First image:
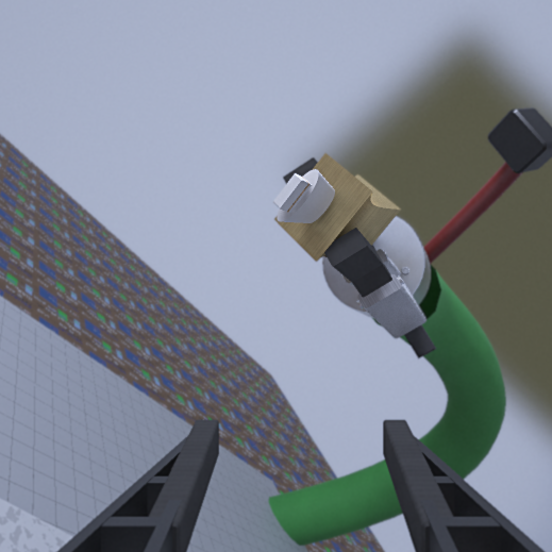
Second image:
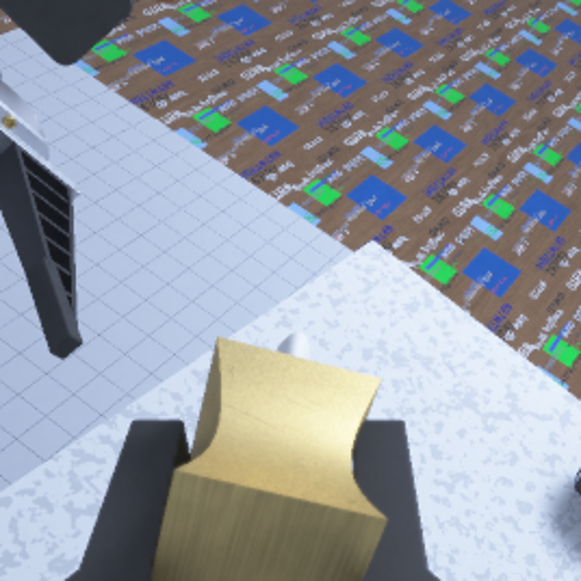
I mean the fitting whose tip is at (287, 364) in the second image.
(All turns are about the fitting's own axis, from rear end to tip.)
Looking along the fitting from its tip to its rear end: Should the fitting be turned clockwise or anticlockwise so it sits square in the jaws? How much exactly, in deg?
Clockwise, 16.2 degrees

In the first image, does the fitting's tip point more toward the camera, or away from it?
Toward
